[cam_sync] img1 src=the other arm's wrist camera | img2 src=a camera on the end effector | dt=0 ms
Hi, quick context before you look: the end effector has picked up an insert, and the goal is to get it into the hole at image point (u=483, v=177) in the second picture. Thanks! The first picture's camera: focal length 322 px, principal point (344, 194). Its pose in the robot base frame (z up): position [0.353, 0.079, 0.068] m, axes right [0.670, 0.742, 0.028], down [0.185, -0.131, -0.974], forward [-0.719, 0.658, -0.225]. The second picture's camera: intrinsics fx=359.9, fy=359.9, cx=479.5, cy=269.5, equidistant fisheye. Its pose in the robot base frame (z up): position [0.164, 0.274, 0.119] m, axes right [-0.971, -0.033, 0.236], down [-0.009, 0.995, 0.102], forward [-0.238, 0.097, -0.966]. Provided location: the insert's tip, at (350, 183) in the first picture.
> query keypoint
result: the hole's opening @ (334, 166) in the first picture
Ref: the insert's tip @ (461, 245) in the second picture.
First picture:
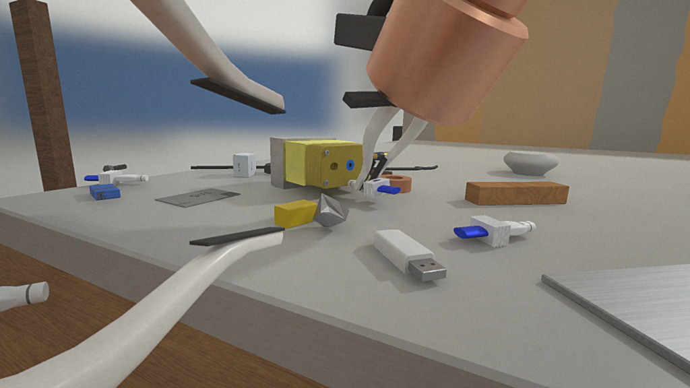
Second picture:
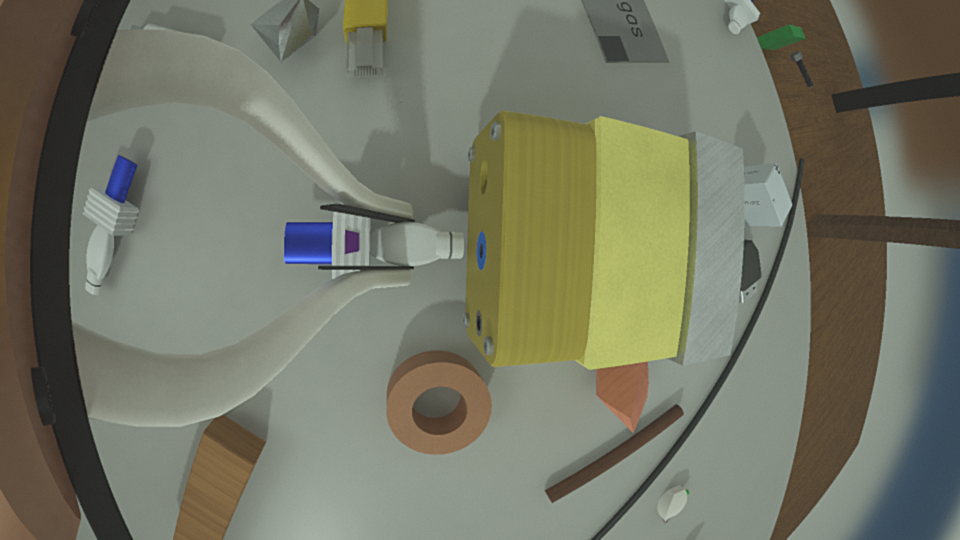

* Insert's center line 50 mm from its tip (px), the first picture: (393, 190)
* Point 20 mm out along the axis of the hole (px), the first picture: (349, 169)
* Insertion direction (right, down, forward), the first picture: [-0.67, -0.18, 0.72]
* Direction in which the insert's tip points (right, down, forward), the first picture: [-0.67, -0.14, 0.73]
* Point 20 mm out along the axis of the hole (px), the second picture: (406, 173)
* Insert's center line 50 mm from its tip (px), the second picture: (294, 242)
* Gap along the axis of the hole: 2.1 mm
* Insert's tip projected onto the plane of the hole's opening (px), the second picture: (468, 245)
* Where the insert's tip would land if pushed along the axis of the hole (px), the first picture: (349, 182)
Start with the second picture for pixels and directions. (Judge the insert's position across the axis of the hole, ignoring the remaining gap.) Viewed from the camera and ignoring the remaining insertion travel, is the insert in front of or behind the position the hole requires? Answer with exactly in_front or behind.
behind
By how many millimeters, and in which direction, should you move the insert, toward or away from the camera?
15.1 mm toward the camera
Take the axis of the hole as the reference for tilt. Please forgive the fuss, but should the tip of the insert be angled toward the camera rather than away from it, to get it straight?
Yes
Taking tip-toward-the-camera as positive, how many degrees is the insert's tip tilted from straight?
-3 degrees
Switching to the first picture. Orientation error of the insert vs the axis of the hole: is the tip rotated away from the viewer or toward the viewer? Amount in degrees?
Away, 1°
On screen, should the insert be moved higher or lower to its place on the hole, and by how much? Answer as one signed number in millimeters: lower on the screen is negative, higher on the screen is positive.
+11.2 mm
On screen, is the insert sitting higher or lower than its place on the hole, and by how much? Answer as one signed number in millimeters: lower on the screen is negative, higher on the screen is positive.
-11.2 mm
